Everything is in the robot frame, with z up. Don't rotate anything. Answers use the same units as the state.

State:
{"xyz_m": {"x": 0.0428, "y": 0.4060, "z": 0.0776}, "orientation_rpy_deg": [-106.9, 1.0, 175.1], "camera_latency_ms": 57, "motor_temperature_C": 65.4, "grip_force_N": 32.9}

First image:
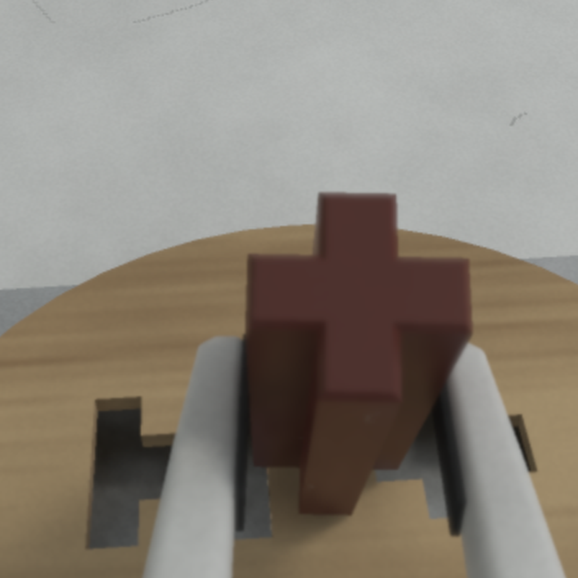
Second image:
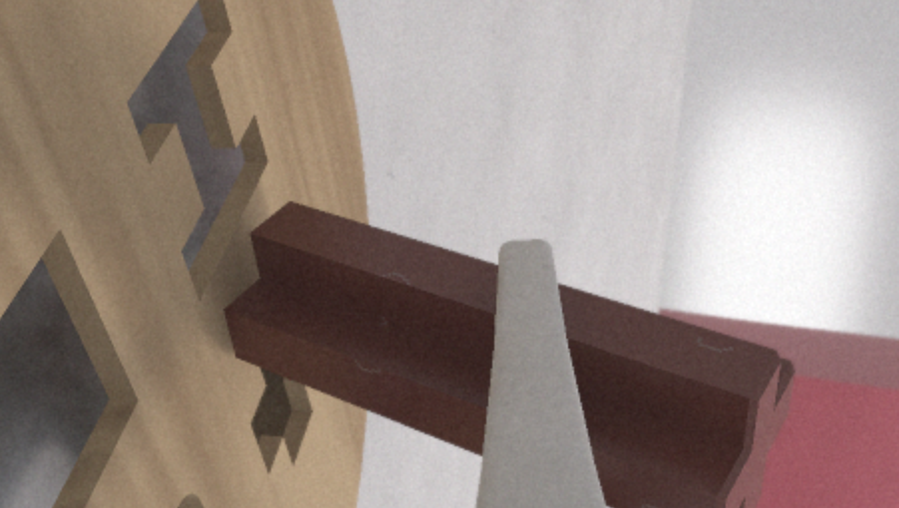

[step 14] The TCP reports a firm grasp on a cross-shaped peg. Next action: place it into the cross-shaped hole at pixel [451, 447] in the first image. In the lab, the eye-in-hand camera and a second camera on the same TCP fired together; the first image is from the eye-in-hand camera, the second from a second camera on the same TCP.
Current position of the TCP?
{"x": 0.0428, "y": 0.4060, "z": 0.0776}
